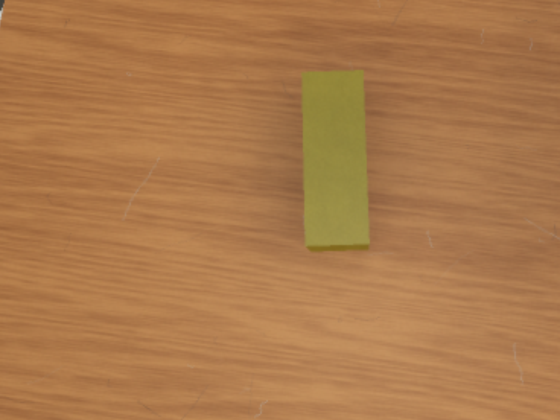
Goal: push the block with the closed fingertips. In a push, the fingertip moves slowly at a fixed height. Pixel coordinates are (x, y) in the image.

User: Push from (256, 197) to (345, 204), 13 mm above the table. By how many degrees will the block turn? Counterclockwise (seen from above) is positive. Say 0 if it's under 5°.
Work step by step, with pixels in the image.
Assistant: In the image, it goes mostly right.
The center of mass is at (336, 163).
The push's line passes below the center of mass.
Pushing right, below the center of mass, turns it counterclockwise.
Answer: 32
